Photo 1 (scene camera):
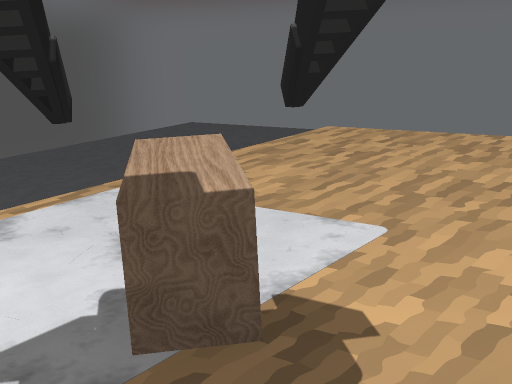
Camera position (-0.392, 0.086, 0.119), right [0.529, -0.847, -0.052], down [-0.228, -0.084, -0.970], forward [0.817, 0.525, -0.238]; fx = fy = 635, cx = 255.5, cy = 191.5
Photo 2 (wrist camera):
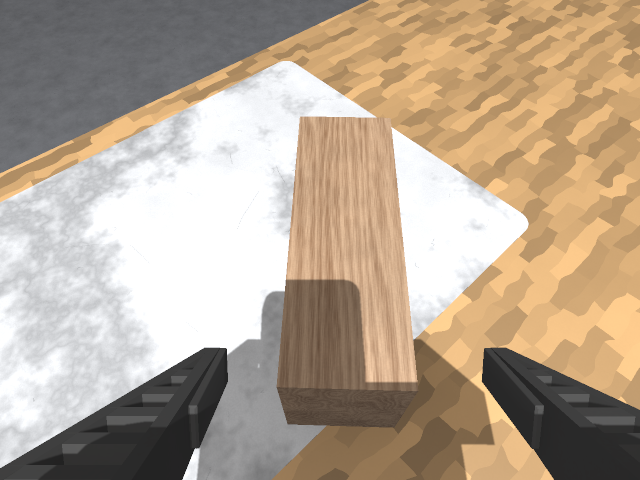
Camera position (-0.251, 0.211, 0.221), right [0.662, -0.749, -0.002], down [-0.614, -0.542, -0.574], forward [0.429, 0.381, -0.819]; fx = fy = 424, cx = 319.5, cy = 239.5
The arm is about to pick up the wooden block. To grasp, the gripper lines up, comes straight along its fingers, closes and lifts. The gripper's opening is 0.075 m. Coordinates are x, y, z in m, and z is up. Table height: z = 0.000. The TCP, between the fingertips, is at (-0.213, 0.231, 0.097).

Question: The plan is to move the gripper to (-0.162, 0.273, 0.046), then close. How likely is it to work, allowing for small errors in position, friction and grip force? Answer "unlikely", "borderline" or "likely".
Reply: likely

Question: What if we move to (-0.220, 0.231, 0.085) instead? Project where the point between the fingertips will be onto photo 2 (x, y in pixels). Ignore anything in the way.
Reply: (337, 395)
